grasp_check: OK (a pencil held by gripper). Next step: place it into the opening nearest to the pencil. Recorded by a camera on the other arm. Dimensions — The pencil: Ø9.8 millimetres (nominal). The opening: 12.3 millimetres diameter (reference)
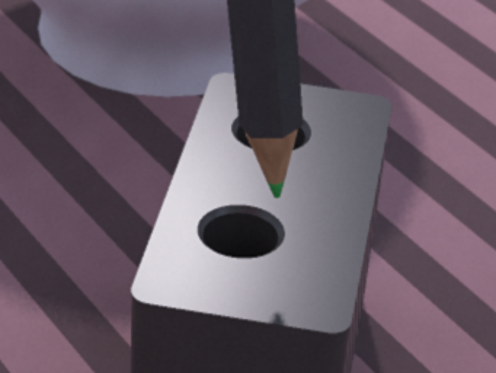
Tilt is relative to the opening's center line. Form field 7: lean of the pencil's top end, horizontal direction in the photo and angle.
Left, 8.6°

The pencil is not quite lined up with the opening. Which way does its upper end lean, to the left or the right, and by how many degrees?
To the left, 8.6°

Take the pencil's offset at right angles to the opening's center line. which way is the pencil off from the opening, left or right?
right

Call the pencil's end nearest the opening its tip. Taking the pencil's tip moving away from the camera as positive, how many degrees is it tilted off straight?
-5.2°

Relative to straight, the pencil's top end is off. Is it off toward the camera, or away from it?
away

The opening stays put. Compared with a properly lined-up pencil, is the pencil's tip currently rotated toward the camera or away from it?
The tip is rotated 5.2° toward the camera.

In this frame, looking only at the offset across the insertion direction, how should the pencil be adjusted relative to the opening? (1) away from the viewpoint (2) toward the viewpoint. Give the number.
1

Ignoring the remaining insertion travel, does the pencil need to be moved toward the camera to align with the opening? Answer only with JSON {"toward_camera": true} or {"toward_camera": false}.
{"toward_camera": false}
